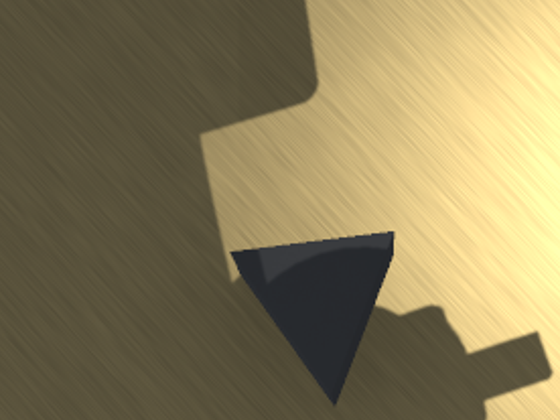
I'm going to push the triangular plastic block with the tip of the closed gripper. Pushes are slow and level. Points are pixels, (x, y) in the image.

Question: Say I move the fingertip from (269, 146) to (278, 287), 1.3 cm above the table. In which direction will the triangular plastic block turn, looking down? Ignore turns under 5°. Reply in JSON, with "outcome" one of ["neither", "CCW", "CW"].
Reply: {"outcome": "CCW"}
